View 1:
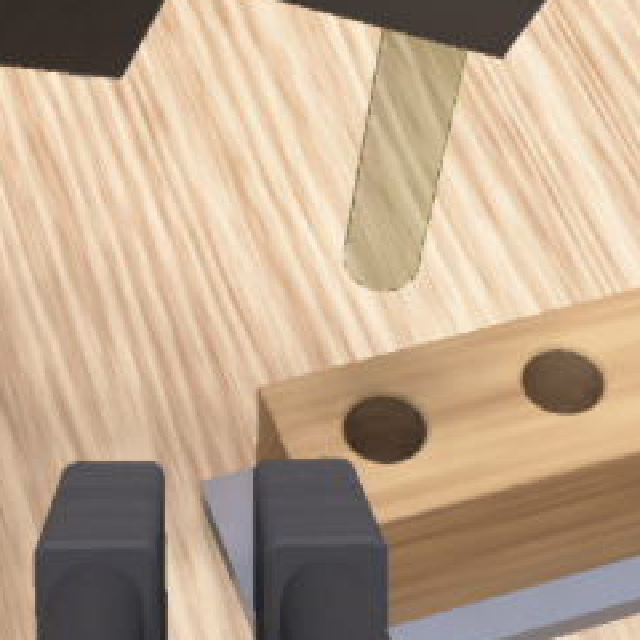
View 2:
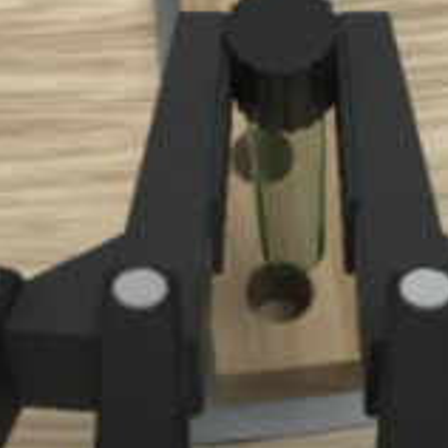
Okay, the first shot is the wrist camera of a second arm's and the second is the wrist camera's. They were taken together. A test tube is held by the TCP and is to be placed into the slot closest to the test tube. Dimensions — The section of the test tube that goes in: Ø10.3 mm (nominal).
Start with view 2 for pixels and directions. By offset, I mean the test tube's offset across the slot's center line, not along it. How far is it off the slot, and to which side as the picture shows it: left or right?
2 mm to the right

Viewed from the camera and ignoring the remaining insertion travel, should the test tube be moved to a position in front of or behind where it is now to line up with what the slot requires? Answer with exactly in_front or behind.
behind

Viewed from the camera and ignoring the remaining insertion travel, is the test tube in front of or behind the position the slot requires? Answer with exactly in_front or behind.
in_front

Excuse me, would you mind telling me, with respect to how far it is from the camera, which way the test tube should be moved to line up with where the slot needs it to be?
Farther from the camera

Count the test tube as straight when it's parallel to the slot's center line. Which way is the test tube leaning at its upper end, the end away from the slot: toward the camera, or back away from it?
Back away from it

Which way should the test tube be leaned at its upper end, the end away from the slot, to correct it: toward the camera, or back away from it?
Toward the camera

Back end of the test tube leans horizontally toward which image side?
Left
